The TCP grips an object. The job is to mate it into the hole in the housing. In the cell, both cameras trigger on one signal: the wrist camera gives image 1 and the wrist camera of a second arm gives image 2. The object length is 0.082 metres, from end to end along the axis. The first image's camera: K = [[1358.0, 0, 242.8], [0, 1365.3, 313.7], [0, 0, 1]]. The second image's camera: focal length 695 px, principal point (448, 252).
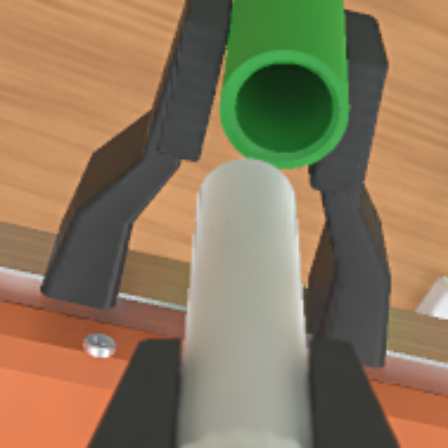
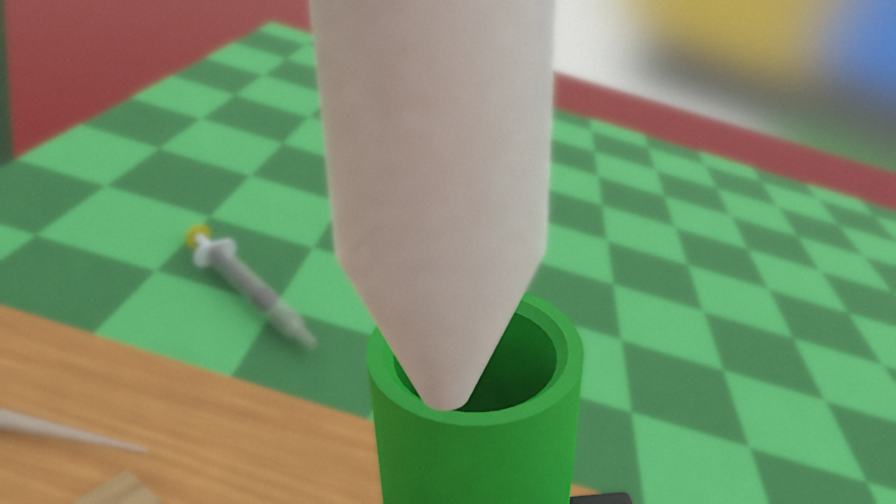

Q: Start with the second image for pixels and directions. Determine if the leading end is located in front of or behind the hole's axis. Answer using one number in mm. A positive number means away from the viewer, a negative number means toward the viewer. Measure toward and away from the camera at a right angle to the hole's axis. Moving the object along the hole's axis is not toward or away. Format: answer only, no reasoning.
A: -8.5
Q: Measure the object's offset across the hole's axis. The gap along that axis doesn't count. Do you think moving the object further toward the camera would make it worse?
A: Yes
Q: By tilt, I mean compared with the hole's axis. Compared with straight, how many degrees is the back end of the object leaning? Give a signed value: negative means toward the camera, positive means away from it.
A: +6°
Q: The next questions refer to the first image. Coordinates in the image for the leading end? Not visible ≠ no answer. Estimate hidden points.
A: (246, 171)
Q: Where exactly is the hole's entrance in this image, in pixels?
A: (284, 111)
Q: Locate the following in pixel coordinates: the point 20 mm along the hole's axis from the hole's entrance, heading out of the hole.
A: (281, 185)
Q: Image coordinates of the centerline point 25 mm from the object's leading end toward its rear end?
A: (245, 253)
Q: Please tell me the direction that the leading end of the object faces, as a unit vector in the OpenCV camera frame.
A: [0.01, -0.47, 0.88]
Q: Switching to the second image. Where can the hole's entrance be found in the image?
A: (474, 345)
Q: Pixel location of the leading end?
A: (445, 395)
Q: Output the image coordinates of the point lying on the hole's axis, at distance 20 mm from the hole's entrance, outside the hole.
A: (473, 96)
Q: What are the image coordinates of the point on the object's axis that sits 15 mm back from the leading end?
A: (438, 177)
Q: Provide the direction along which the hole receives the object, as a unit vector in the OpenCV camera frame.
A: [0.02, 0.85, 0.53]
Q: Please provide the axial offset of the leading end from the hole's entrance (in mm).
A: 2.9
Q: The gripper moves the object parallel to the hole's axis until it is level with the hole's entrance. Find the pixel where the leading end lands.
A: (446, 426)
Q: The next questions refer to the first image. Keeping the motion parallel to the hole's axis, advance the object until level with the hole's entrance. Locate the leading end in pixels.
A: (247, 161)
